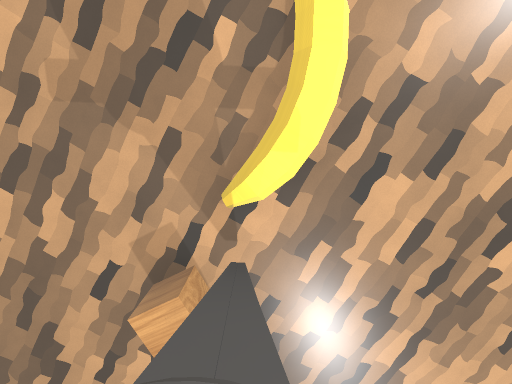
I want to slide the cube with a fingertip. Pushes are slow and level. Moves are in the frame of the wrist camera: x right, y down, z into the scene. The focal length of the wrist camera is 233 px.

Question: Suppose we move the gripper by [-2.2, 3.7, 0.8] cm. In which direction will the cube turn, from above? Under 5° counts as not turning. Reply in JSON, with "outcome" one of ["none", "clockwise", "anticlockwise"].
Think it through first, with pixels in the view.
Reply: The push goes from [238, 265] to [207, 314].
In the view, it goes mostly down.
The center of mass is at [178, 310].
The push's line passes right of the center of mass.
Pushing down, right of the center of mass, turns it clockwise.
Answer: {"outcome": "clockwise"}
